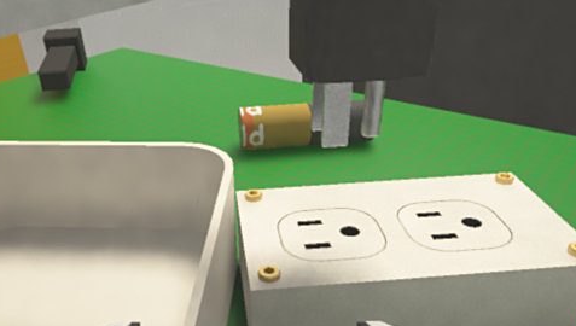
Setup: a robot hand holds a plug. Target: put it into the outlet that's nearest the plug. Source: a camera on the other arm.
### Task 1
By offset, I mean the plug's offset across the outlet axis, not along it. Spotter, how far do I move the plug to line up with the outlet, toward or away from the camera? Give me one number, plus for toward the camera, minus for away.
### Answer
-2 mm

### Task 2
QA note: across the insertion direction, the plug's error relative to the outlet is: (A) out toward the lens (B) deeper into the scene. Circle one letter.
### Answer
A

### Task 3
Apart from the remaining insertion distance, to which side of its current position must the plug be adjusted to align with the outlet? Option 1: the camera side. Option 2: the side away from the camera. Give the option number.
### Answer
2

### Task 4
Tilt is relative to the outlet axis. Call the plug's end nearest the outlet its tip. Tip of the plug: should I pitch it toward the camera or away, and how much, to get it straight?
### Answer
Away, 3°

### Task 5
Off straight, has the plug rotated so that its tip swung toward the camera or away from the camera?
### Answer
Toward the camera

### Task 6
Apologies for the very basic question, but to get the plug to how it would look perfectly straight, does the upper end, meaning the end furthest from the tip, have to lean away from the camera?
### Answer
No

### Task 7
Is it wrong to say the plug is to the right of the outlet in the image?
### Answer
No

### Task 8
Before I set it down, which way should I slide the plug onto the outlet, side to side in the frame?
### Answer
Left
